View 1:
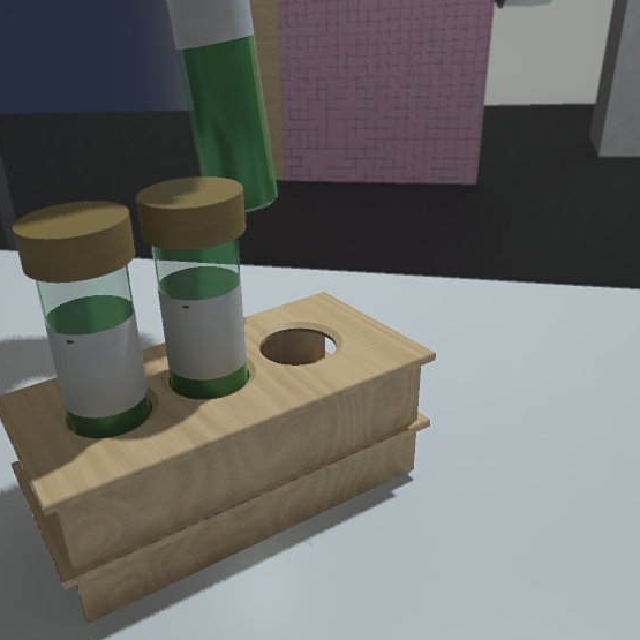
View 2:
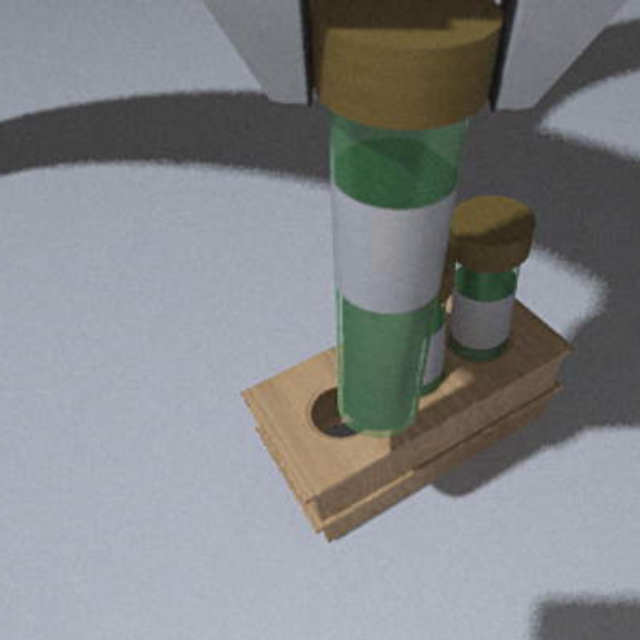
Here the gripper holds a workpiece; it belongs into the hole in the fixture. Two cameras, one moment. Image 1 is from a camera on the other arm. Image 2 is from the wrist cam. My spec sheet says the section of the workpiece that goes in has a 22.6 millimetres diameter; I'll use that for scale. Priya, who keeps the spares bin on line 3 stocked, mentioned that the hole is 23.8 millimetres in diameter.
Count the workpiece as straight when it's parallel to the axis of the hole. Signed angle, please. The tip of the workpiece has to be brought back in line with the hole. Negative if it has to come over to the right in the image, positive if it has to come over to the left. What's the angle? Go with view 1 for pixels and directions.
6°

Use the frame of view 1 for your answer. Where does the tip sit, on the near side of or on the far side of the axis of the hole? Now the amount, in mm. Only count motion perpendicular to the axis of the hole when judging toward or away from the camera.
26.7 mm to the far side
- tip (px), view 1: (243, 203)
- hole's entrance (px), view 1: (297, 342)
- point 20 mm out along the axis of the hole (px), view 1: (295, 283)
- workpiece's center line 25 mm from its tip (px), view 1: (229, 123)
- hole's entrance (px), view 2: (342, 408)
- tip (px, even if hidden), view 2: (378, 405)
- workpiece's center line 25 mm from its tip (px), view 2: (382, 347)
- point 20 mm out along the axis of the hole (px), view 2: (336, 373)
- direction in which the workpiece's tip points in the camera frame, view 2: [-0.03, 0.60, 0.80]
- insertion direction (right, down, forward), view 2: [0.07, 0.62, 0.78]
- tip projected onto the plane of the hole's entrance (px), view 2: (385, 470)
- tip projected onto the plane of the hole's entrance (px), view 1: (249, 307)

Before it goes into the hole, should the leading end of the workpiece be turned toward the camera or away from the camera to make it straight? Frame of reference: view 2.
toward

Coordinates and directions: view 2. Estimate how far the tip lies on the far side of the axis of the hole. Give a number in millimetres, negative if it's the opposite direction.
-28.5

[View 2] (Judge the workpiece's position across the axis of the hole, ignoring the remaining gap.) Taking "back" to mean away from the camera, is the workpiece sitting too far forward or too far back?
too far forward
